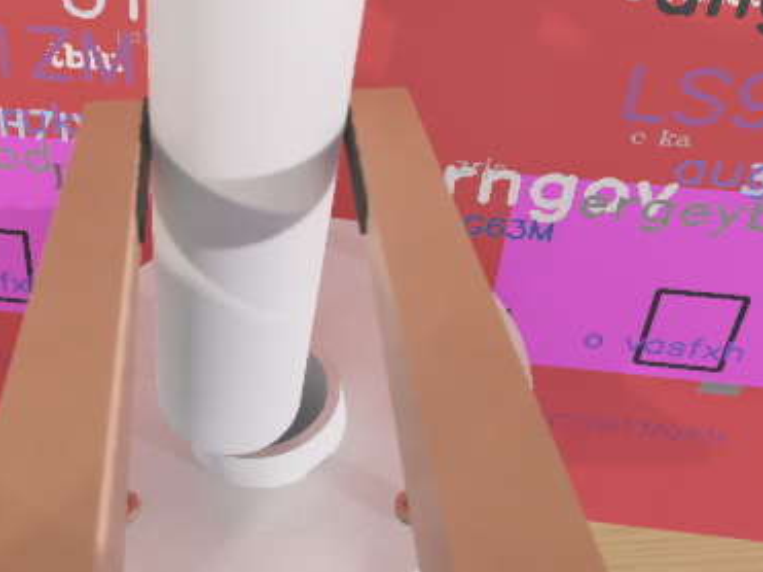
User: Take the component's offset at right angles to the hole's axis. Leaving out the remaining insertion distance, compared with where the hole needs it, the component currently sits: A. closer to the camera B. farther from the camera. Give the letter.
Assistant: A
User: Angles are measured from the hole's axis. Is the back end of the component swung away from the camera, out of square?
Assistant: No
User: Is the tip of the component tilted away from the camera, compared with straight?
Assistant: Yes
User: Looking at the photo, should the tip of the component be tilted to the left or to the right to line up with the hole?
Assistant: To the right.
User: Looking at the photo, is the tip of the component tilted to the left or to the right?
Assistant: To the left.
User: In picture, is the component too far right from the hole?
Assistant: No
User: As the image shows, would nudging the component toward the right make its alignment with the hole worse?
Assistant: No
